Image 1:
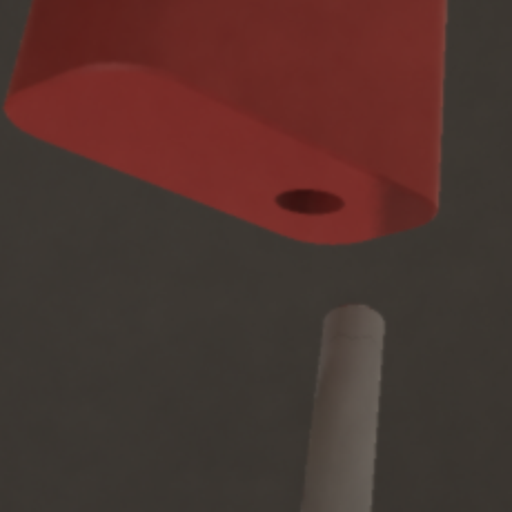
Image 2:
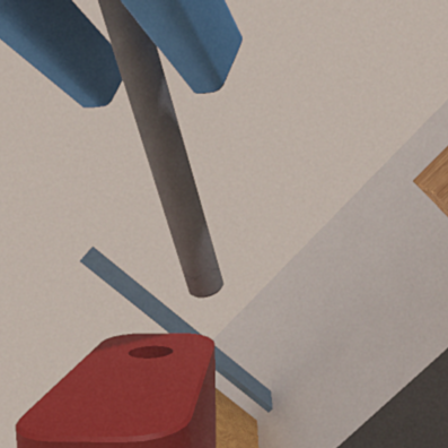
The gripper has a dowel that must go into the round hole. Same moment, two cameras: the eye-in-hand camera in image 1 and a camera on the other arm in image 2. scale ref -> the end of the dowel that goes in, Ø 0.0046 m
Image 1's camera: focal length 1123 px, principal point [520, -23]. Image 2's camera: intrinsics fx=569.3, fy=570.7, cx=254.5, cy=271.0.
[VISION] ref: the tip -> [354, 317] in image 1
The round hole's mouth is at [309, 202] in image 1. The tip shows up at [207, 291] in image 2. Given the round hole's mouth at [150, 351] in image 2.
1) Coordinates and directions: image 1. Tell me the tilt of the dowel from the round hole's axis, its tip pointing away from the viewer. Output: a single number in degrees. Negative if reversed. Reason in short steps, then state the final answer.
If it were straight, the dowel would be seen about 75° from end-on
It's seen about 54° from end-on
Its rear end leans 75 - 54 = 21° toward the viewer, so its tip points away from the viewer
Answer: 21
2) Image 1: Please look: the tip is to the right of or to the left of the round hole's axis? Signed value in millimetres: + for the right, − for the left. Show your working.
Tip at [354, 317], round hole at [309, 202]
Gap along the axis ≈ 4.8 mm
Pushed straight in, it lands at [359, 258]
Its miss has a component of 54.1 px to the right
Scale that way ≈ 13.38 px/mm
Offset = 54.1 / 13.38 = 4.0 mm
Answer: 4.0
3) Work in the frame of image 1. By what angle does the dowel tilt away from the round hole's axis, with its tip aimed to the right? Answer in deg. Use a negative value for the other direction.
1
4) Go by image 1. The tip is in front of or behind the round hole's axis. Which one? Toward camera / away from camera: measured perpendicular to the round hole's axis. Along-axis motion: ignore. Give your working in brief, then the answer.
Image 1: tip at [354, 317], round hole at [309, 202]
Image 2: tip at [207, 291], round hole at [150, 351]
Let g be the gap along the axis, d the offset away from image 1's camera, and s the offset to the right in image 1
s ≈ 4.0 mm
In image 1 it looks 8.6 mm out along the axis: 0.94 g + 0.35 d - 0.01 s = 8.6
In image 2 it looks 7.4 mm across the axis (right is positive): 0.82 d - 0.57 s = 7.4
Solving: g = 4.8 mm, d = 11.8 mm
Answer: behind
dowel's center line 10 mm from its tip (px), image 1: [343, 437]
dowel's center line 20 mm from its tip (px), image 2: [161, 138]
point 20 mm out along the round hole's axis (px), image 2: [145, 167]
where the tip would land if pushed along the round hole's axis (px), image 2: [208, 327]
